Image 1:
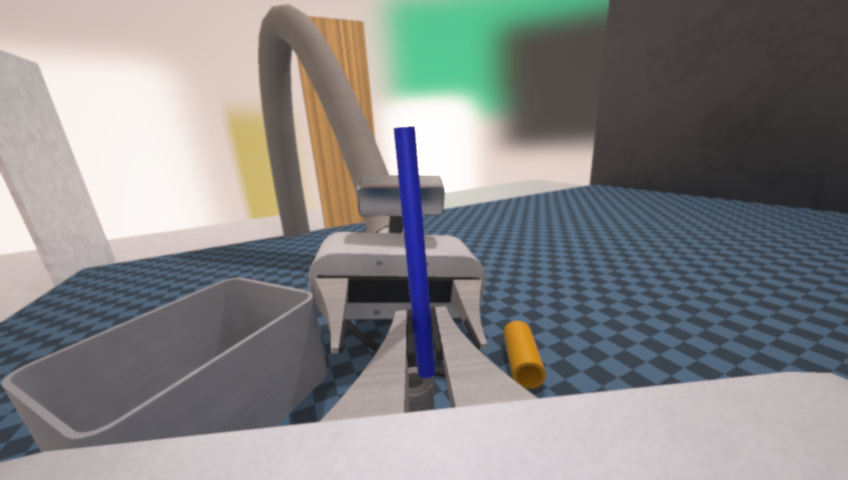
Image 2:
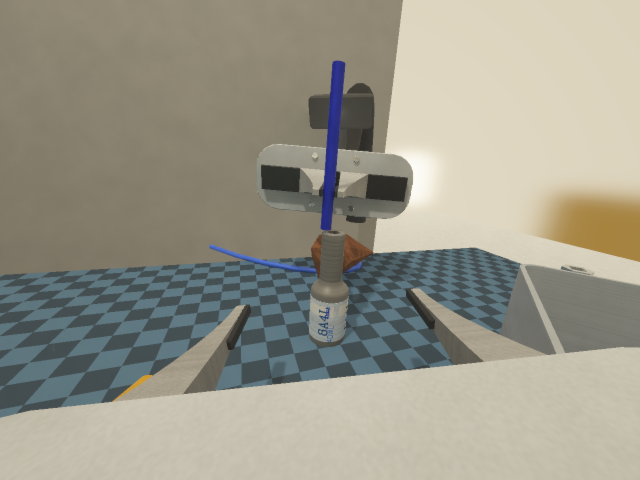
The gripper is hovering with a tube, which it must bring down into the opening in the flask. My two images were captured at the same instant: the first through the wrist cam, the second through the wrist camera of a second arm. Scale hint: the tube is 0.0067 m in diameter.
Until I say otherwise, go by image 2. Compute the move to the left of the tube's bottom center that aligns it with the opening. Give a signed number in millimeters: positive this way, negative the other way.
-5.1

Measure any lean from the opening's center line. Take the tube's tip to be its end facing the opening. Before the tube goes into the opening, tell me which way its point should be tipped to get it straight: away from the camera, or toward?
Toward

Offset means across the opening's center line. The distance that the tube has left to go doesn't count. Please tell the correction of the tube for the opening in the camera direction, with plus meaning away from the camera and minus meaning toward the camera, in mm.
+1.0 mm

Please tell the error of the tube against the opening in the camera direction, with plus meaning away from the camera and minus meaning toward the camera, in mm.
-1.0 mm
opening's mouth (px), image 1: (413, 380)
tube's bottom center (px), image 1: (426, 372)
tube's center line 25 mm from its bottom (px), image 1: (421, 312)
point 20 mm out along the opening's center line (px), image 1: (409, 334)
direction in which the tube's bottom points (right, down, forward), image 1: [0.08, 0.96, 0.28]
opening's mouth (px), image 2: (333, 232)
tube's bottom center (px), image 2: (325, 228)
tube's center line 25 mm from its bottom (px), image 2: (329, 187)
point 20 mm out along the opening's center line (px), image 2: (336, 199)
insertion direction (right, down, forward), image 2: [-0.07, 0.96, 0.28]
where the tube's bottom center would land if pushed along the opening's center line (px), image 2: (325, 232)
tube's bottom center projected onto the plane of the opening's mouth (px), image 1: (426, 376)

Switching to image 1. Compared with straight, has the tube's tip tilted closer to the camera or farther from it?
Closer to the camera.

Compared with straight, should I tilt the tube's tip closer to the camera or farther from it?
Farther from the camera.
